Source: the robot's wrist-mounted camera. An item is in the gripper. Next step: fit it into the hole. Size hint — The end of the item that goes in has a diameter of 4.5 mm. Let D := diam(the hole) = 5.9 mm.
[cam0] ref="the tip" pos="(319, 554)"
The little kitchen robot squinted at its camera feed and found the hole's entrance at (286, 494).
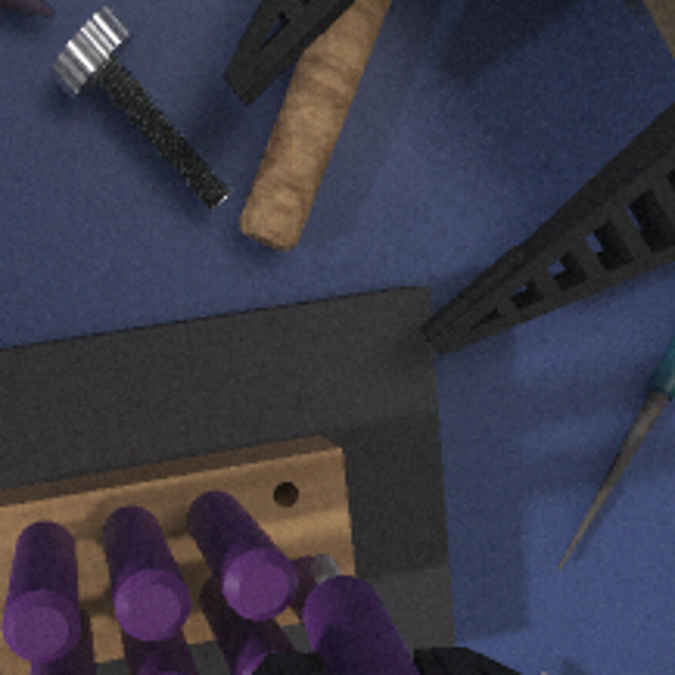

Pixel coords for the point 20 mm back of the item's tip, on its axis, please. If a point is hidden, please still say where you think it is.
(334, 593)
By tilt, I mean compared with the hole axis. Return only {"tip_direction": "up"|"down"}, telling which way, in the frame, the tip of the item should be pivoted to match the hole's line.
{"tip_direction": "down"}
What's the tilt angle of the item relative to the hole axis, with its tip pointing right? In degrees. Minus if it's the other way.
8
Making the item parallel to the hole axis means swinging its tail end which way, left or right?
right
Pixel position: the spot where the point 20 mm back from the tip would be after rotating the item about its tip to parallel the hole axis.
(351, 587)
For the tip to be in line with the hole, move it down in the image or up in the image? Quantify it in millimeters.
2.9 mm up
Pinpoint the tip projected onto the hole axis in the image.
(336, 538)
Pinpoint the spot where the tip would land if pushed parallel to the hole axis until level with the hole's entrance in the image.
(272, 508)
